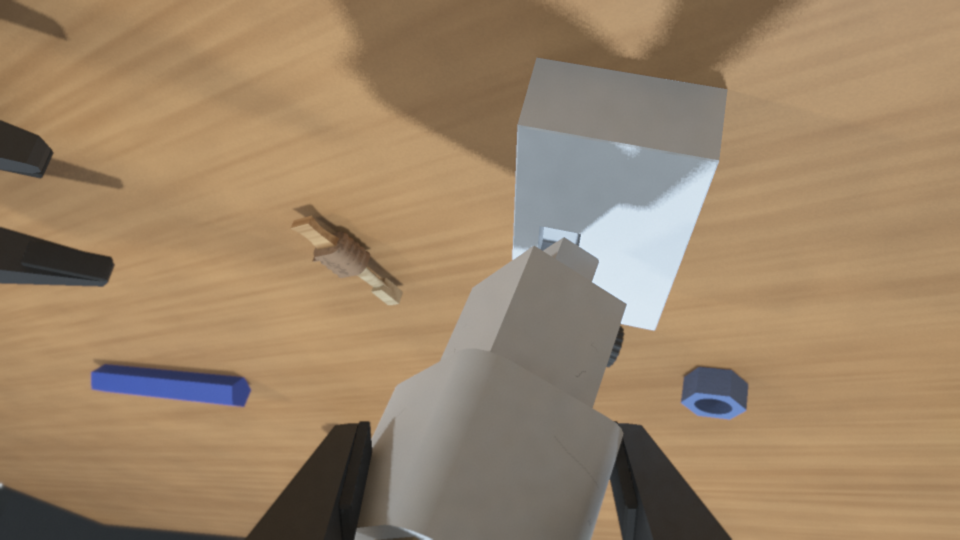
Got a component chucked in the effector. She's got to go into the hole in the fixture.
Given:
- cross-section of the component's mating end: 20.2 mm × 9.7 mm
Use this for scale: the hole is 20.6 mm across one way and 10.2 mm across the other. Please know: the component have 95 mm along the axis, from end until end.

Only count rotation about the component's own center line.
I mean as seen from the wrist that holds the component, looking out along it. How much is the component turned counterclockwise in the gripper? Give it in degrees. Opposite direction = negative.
-28

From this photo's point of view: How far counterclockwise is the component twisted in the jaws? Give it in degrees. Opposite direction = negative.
-28
